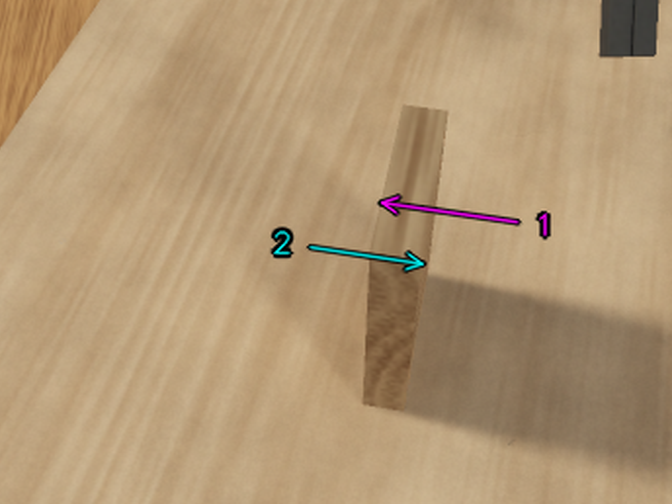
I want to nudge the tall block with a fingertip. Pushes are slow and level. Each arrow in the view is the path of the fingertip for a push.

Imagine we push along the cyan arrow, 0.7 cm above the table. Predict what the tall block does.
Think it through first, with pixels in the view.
The push goes from (310, 247) to (422, 263).
In the view, it goes mostly right.
The center of mass is at (403, 264). Projected to the push's height, it's at (398, 322).
The push's line passes above the center of mass.
Pushing right, above the center of mass, turns it clockwise.
Answer: It slides, and turns clockwise by about 30° (seen from above).
